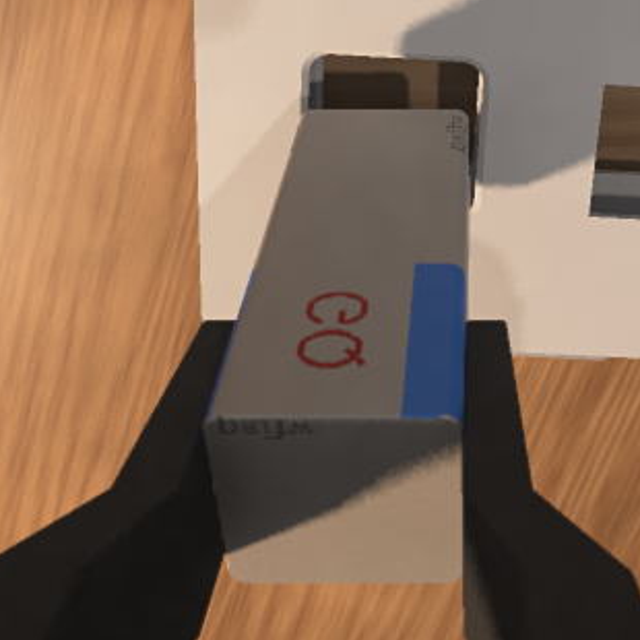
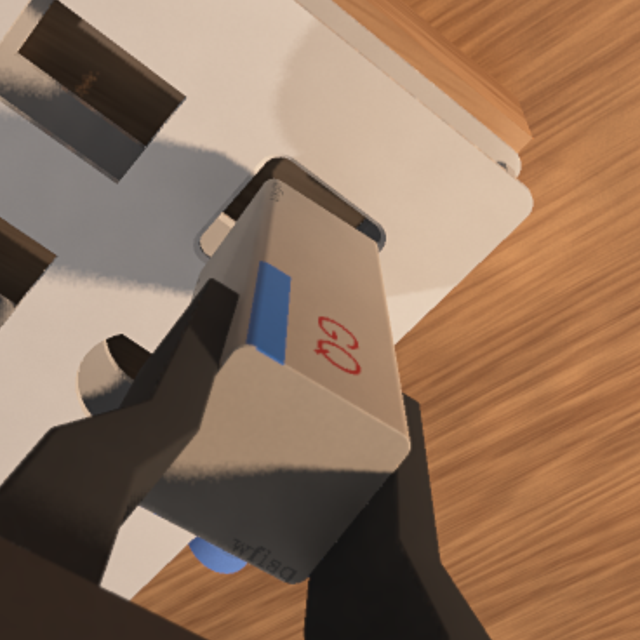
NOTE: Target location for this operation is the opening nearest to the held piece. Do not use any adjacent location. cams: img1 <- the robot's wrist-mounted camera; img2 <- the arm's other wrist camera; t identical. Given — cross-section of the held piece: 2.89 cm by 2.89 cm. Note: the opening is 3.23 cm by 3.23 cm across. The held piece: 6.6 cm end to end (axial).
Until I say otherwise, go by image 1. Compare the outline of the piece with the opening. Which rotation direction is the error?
Counterclockwise

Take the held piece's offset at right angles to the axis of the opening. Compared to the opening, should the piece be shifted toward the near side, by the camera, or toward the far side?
Toward the near side, 2 mm.

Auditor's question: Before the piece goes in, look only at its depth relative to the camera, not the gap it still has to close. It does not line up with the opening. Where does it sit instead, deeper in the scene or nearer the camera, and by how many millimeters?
Deeper in the scene, 2 mm

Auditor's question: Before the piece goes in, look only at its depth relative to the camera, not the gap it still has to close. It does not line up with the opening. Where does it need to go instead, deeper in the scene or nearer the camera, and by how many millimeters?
Nearer the camera, 2 mm

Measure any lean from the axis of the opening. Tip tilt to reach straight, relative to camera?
9° away from the camera.

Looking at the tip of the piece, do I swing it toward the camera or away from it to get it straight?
Away
